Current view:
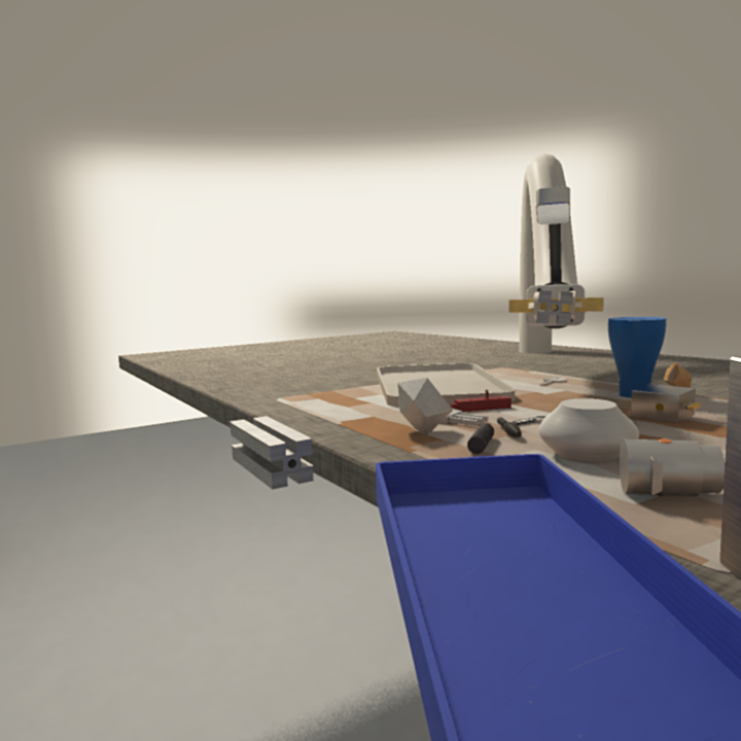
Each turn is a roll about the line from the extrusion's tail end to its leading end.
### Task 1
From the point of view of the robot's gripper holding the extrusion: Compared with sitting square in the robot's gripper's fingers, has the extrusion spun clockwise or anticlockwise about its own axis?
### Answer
Anticlockwise
